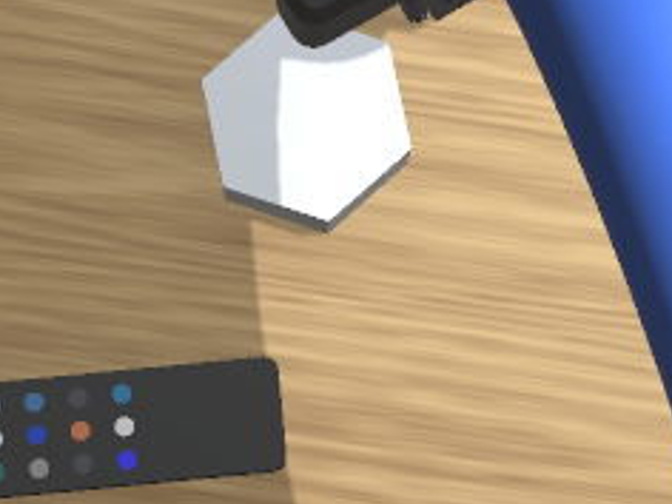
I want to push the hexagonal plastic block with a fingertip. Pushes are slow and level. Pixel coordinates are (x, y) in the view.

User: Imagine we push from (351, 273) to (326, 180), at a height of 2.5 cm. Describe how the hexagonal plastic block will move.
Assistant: It slides along with almost no turn.
